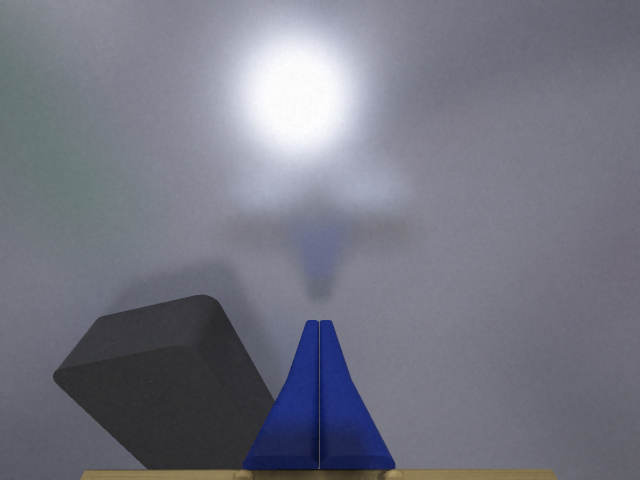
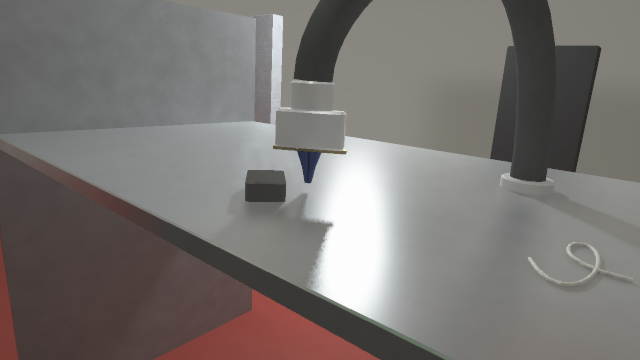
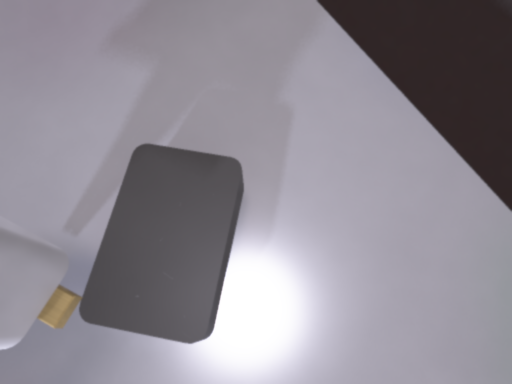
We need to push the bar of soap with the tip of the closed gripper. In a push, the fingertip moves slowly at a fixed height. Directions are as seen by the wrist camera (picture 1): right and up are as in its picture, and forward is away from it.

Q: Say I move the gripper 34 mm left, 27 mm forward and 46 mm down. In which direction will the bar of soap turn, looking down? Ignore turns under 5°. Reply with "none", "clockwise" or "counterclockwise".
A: clockwise
